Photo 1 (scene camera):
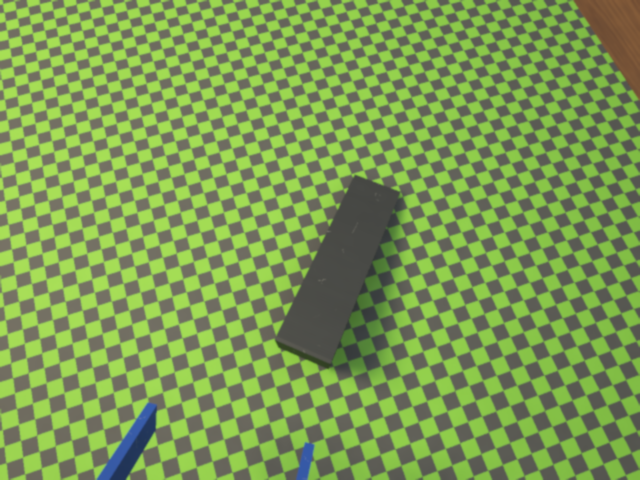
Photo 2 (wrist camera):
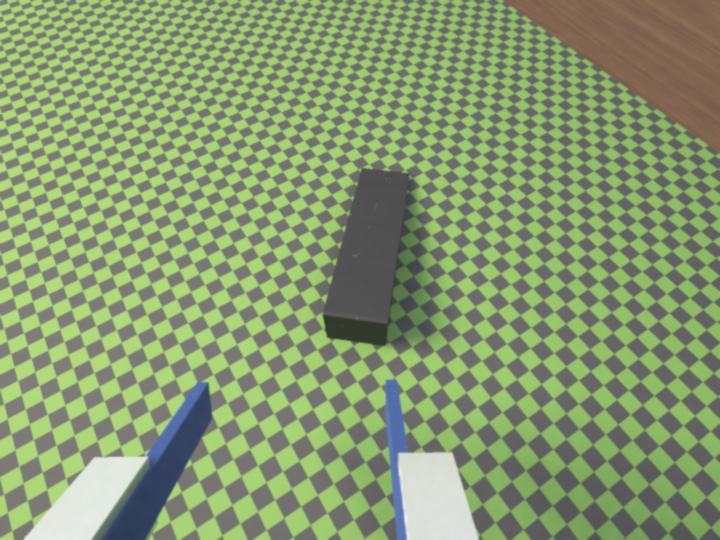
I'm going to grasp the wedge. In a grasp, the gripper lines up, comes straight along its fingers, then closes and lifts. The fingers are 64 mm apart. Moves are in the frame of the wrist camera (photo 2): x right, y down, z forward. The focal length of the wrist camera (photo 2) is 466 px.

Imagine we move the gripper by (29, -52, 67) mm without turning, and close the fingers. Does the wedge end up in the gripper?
Yes.

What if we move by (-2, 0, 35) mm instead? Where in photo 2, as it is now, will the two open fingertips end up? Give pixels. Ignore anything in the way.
(232, 377) and (376, 375)

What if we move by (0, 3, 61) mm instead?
(250, 371) and (378, 369)

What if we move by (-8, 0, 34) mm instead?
(218, 377) and (363, 375)

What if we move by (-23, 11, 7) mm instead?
(156, 422) and (323, 419)

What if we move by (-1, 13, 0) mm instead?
(209, 434) and (383, 432)

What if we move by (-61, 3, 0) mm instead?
(46, 406) and (220, 404)

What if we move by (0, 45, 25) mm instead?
(230, 489) and (382, 487)
